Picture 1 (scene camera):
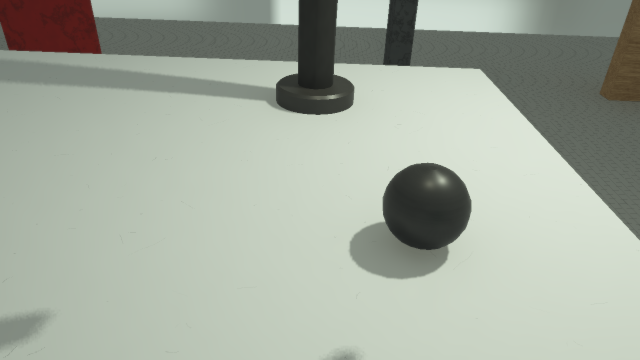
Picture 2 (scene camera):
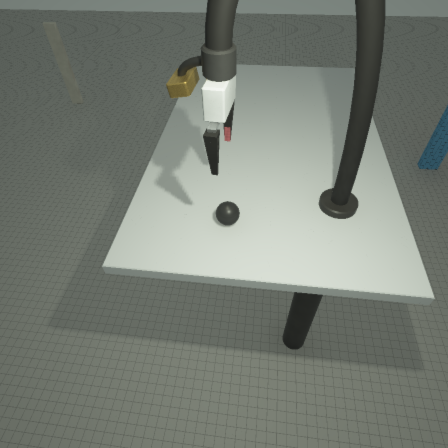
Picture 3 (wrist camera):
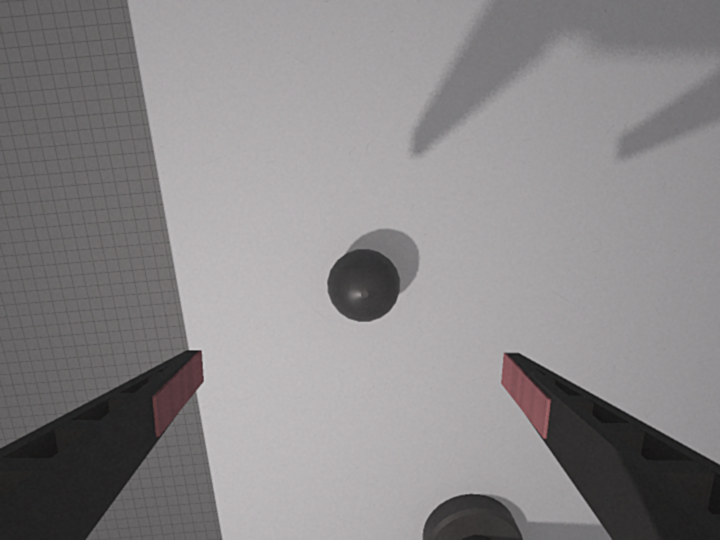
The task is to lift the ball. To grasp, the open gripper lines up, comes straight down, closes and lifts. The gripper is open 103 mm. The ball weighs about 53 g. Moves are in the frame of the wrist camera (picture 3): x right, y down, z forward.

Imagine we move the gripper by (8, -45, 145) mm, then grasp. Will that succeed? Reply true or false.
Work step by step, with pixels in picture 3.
Open fingertips: (296, 252) and (439, 254)
Their height above the table: 38 mm
Way in: clear.
The fingers overlap it by 9 mm from their tips.
They meet a corner or a slope.
That's too steep for friction to hold.
Answer: false

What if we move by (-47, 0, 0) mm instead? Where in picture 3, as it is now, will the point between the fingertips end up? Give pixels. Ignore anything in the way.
(216, 367)

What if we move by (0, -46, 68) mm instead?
(354, 245)

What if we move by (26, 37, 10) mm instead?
(424, 460)

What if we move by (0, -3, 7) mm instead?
(353, 353)
